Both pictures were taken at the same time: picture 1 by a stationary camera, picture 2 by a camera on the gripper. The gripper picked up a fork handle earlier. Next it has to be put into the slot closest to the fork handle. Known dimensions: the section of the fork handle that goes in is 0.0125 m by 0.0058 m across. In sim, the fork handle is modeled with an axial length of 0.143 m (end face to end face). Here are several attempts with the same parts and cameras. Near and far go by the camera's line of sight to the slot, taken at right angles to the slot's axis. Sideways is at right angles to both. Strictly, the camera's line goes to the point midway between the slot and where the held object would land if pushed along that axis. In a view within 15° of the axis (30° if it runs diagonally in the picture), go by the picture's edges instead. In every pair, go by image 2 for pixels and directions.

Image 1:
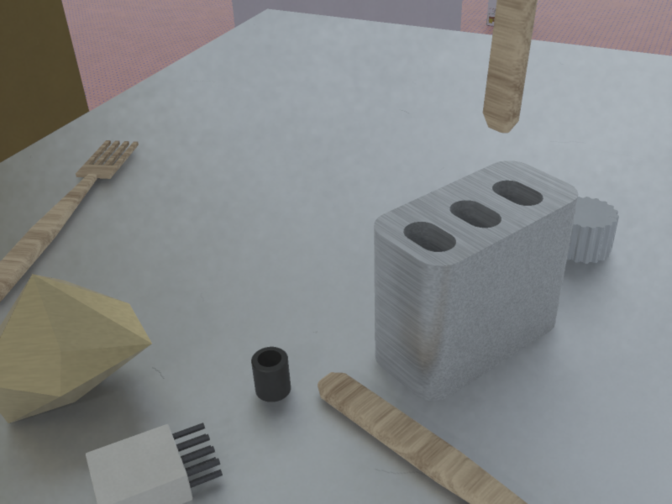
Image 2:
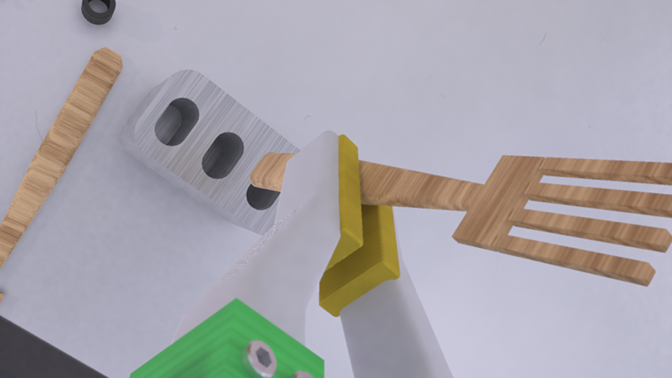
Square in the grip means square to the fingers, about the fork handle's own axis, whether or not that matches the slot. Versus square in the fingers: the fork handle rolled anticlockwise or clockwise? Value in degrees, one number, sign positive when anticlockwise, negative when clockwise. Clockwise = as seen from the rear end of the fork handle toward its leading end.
0
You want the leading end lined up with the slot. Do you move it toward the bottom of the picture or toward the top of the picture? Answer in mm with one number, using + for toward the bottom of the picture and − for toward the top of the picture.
-4.3
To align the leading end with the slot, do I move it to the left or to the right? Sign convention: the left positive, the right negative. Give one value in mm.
5.4
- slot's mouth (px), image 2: (223, 155)
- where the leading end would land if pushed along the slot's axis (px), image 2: (238, 167)

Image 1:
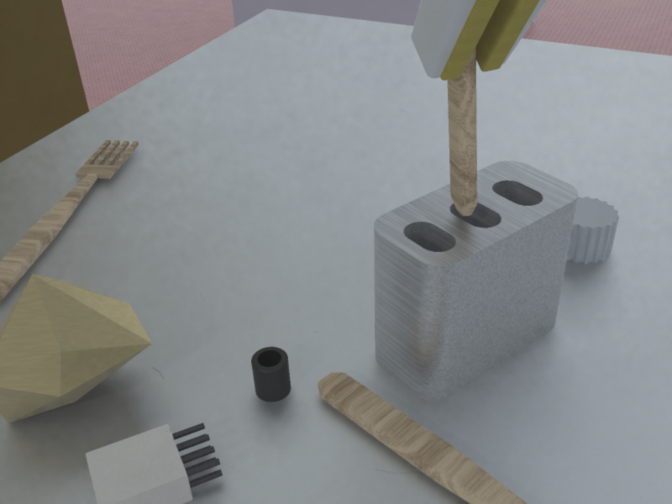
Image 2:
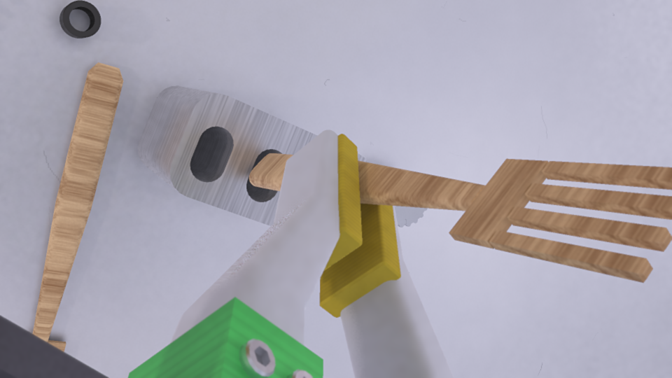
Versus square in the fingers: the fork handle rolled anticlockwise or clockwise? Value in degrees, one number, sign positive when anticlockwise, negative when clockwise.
-7
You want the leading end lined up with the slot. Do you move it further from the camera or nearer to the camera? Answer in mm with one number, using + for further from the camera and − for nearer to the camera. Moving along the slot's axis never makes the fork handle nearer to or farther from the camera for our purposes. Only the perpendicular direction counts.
4.0
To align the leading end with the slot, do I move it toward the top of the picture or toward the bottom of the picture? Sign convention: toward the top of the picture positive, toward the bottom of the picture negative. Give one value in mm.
-1.0
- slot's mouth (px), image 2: (266, 175)
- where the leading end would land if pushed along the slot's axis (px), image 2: (257, 168)

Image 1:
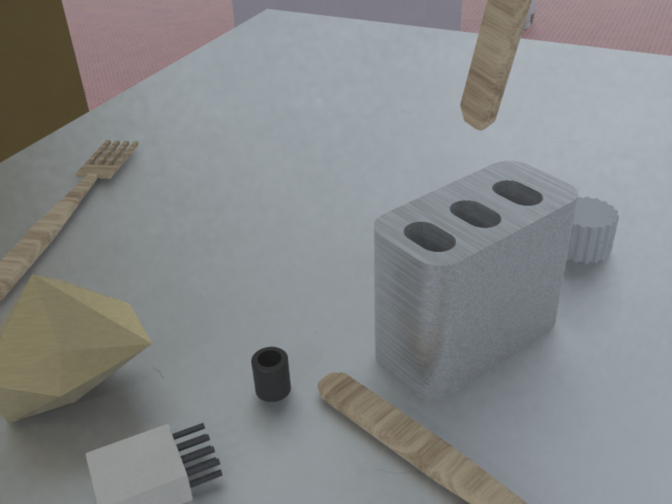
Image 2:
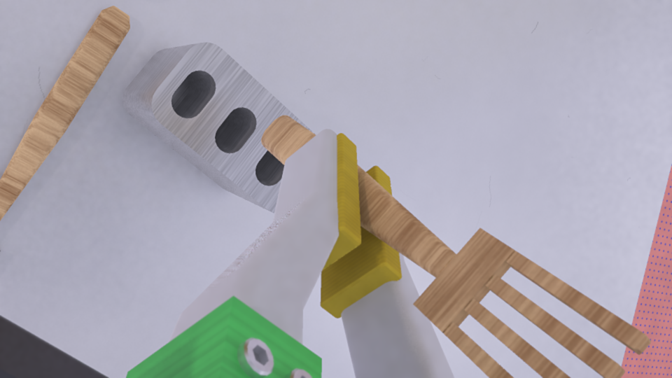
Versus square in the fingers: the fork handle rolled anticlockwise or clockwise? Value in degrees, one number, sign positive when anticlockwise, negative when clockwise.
-1
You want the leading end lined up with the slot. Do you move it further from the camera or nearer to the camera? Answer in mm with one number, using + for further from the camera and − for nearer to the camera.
-1.7
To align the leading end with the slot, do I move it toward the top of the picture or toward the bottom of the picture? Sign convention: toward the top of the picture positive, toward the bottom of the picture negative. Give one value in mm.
-2.9
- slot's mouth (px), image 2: (236, 130)
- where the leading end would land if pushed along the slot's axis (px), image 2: (242, 123)

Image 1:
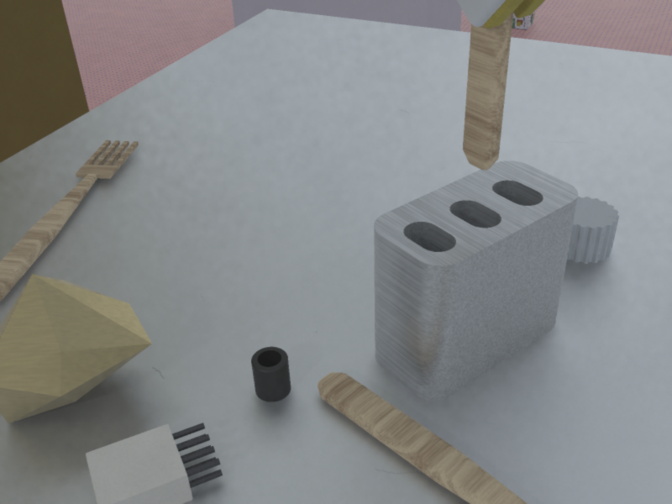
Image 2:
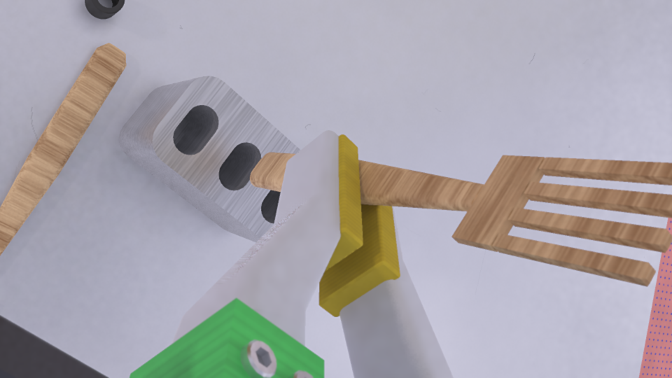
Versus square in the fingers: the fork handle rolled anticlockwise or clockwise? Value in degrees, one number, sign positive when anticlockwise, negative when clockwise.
0
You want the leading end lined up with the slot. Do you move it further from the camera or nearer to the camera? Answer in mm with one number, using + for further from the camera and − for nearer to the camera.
0.0
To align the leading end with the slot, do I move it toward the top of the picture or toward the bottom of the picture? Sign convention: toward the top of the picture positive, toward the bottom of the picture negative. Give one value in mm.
0.0
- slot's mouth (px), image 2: (240, 166)
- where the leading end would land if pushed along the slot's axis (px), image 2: (240, 166)

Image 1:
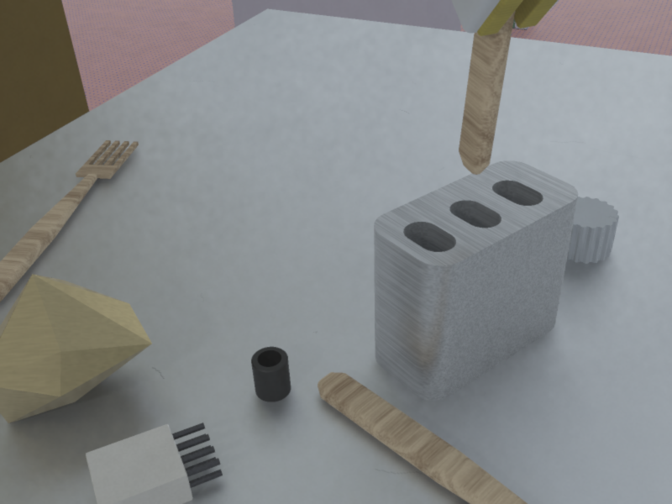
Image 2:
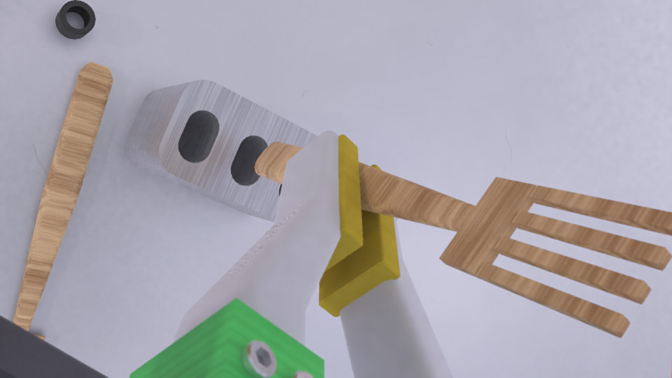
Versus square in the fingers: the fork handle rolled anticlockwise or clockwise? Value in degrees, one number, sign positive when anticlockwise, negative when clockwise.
0
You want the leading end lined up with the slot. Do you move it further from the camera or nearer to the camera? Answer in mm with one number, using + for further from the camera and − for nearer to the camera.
1.6
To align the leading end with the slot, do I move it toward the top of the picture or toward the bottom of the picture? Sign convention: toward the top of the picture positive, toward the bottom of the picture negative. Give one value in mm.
-1.6
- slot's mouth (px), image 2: (250, 160)
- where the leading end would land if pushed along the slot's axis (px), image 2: (246, 155)

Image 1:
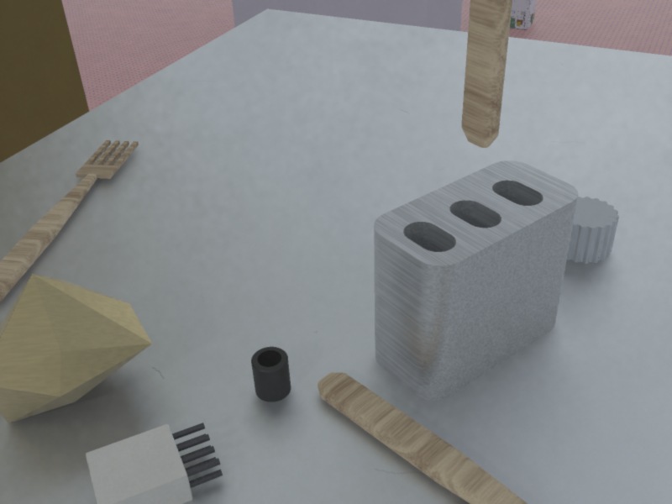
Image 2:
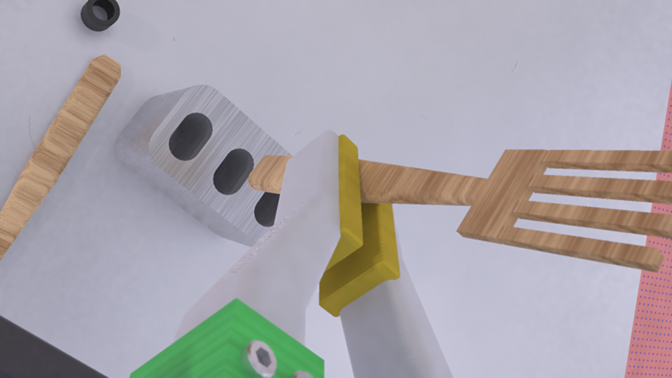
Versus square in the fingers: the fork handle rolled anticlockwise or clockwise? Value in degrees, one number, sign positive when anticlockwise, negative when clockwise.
0
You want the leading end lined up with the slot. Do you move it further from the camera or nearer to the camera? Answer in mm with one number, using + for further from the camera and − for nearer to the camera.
2.0
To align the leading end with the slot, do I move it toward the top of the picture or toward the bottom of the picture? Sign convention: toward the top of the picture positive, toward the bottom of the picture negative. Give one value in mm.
-0.5
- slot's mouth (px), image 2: (233, 171)
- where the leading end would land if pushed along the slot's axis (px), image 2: (228, 169)
